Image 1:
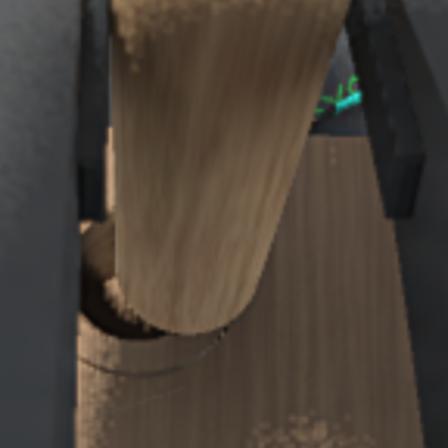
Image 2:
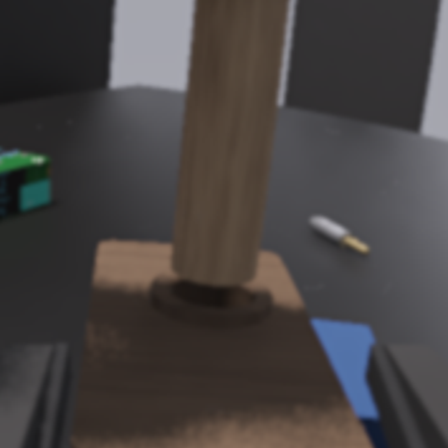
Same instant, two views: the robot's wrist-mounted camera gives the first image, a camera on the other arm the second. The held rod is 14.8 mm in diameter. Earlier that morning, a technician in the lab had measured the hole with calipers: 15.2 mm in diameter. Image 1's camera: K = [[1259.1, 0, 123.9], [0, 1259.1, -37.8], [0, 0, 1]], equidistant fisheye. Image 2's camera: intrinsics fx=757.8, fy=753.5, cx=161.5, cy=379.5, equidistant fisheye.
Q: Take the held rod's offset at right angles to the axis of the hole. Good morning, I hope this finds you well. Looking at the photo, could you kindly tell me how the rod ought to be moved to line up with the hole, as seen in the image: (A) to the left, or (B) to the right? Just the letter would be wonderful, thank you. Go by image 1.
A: A

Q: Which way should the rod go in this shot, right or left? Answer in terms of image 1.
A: It should go left.
